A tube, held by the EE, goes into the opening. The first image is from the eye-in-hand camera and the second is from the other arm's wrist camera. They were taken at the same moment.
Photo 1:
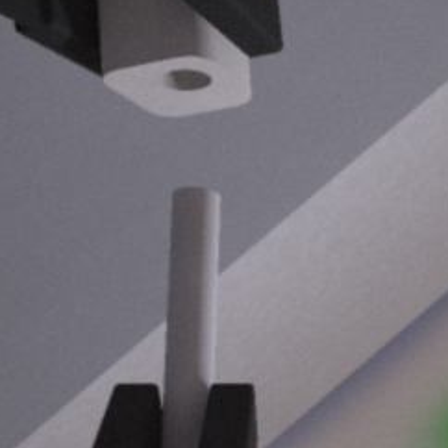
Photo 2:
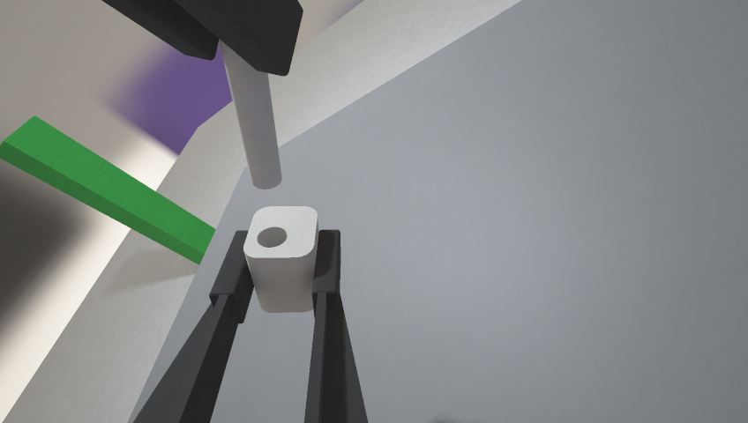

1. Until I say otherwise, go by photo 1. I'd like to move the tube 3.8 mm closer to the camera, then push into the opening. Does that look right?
Not yet. Swing the tube's tail end 6 degrees right and 6 degrees farther from the camera, pivoting on its tip. Then make that move, and slide it straight in.
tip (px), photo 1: [196, 195]
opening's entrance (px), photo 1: [185, 80]
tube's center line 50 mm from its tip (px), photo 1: [188, 409]
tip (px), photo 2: [266, 178]
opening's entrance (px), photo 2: [272, 236]
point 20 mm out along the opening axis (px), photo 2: [264, 197]
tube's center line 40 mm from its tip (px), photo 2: [247, 73]
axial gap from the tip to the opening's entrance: 26.0 mm
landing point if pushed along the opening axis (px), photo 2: [276, 230]
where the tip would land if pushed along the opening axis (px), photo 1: [188, 87]
